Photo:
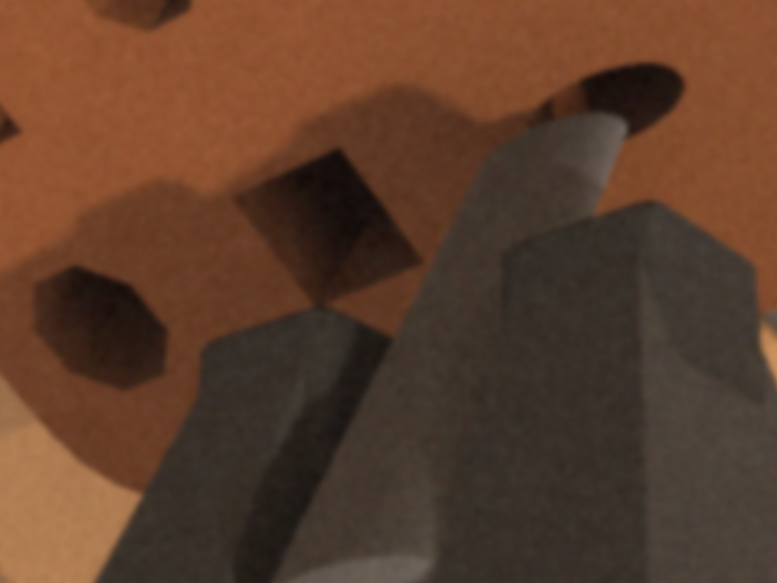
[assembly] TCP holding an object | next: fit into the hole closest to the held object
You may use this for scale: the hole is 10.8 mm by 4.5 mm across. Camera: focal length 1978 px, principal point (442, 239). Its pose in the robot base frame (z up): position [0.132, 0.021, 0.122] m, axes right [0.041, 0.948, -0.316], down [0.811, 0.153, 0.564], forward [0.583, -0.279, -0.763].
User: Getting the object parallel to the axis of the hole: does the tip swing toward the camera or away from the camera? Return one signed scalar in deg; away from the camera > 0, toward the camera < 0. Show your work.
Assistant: Tip at (553, 146)
30 mm back along its center line: (401, 484)
If it were straight, that would be at (372, 496)
The difference has a component of 23.5 px toward the camera
At about 15.13 px/mm, that's 23.5 / 15.13 = 1.6 mm
Its tail end leans asin(1.6 / 30) = 3° that way, so its tip points away from the camera
So: -3
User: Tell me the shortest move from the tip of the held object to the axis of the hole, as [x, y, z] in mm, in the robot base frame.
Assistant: [-1.7, 2.4, 0.0]
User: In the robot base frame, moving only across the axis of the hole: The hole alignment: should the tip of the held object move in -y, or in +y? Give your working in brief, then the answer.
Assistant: Move right ≈ 1.6 mm, along [0.38, 0.92, 0.00]
Move away from the camera ≈ -2.4 mm, along [0.92, -0.38, 0.00]
y: 1.6 × 0.92 + -2.4 × -0.38 = 2.4 mm
So: +y
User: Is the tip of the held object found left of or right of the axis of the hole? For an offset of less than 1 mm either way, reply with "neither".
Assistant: left
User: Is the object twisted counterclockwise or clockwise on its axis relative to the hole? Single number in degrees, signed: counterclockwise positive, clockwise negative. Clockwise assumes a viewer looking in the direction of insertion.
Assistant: -3
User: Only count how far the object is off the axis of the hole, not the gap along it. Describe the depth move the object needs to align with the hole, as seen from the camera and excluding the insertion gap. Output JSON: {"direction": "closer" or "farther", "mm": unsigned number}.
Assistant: {"direction": "closer", "mm": 2.4}
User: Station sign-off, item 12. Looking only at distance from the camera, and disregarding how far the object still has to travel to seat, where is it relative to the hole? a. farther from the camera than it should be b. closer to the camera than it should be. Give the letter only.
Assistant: a
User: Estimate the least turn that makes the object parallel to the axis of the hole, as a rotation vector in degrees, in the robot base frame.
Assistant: [3, 2, 0]
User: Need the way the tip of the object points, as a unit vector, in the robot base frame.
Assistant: [0.04, -0.05, -1.00]
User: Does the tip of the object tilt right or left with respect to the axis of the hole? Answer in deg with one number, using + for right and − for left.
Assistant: -2
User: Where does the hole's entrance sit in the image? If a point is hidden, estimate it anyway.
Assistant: (602, 110)
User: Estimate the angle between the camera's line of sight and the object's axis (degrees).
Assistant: 33°
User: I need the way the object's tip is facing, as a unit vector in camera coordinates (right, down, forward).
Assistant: [0.27, -0.54, 0.80]
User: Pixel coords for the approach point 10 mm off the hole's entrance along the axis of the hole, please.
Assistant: (554, 207)
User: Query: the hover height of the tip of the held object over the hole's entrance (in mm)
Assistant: 1.9 mm
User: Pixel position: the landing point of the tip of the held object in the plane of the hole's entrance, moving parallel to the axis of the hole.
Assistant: (562, 128)
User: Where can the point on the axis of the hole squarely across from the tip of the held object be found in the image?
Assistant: (594, 127)
